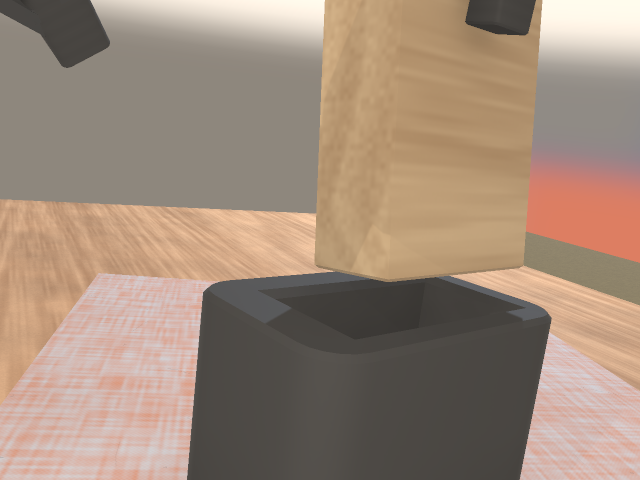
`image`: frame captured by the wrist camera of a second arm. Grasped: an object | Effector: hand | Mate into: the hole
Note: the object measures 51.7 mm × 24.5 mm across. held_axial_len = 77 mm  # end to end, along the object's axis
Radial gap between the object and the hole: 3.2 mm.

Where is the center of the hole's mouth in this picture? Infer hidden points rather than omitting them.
[398, 299]
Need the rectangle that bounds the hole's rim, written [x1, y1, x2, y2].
[268, 275, 515, 335]
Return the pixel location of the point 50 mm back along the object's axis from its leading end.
[435, 66]
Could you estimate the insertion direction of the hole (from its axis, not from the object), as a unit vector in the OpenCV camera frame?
[-0.12, 0.98, 0.18]
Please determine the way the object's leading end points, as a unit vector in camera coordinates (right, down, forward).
[-0.04, 0.99, 0.09]
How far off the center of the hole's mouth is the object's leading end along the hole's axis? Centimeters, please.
0.84 cm
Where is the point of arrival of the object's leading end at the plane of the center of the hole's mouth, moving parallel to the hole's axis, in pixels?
[418, 299]
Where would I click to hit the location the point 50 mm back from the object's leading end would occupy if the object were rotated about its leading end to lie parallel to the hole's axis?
[455, 64]
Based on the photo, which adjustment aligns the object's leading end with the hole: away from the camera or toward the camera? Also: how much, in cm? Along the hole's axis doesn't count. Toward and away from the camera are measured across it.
Toward, 0.32 cm
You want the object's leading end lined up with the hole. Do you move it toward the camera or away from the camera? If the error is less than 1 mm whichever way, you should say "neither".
Toward
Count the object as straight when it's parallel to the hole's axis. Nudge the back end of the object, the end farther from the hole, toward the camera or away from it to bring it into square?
Toward the camera
